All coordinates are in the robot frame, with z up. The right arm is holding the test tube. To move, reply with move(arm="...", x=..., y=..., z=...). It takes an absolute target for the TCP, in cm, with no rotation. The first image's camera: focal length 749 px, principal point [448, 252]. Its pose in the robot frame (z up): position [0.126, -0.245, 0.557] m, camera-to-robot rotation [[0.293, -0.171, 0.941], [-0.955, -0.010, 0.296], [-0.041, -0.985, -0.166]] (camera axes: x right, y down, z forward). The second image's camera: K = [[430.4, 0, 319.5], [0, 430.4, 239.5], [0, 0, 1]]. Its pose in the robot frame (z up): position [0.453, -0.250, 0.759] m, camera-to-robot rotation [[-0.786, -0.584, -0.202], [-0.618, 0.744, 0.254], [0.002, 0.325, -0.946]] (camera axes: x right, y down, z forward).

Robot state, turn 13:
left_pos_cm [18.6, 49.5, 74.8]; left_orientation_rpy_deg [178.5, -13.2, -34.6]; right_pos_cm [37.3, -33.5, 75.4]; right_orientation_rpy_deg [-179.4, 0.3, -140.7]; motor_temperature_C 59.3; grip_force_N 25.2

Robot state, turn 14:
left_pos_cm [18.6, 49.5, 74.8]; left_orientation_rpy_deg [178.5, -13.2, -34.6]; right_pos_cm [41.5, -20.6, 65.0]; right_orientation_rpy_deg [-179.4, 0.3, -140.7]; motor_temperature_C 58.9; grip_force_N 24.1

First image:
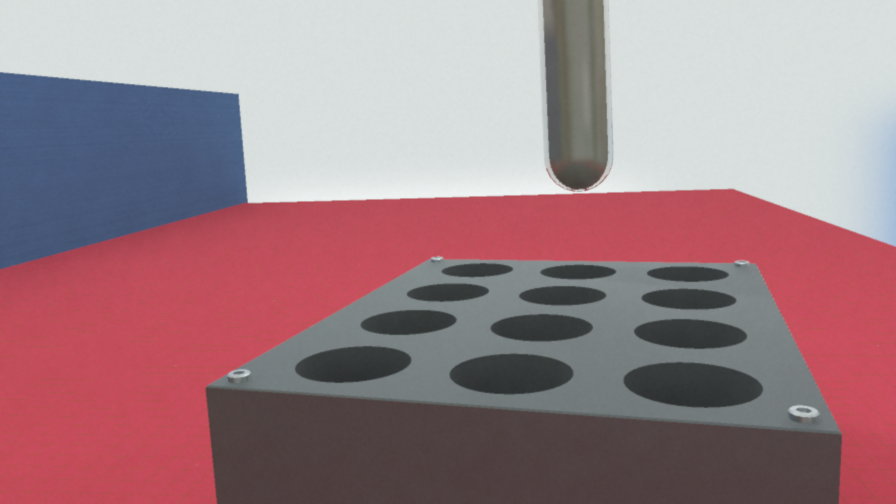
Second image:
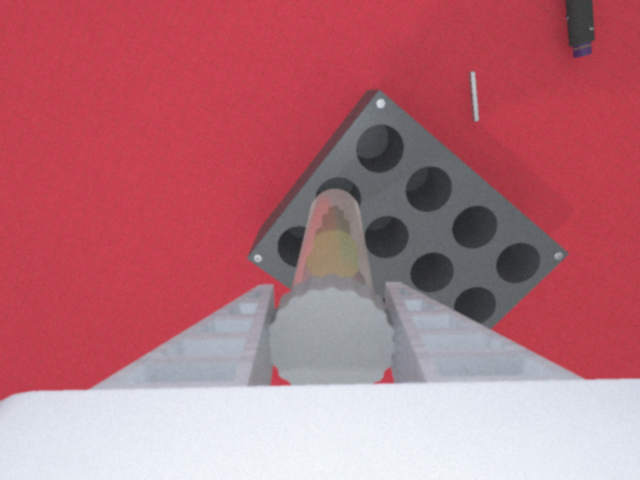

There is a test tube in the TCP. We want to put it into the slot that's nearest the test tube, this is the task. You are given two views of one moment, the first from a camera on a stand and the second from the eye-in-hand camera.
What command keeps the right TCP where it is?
move(arm="right", x=41.5, y=-20.6, z=65.0)

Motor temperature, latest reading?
58.9 C

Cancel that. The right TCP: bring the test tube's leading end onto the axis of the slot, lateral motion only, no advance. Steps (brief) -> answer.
Now at [41.5, -20.6, 65.0]
Move by [-0.4, 0.1, 0.0]
x: 41.5 - 0.4 = 41.1
y: -20.6 + 0.1 = -20.5
z: 65.0 + 0.0 = 65.0
Answer: move(arm="right", x=41.1, y=-20.5, z=65.0)
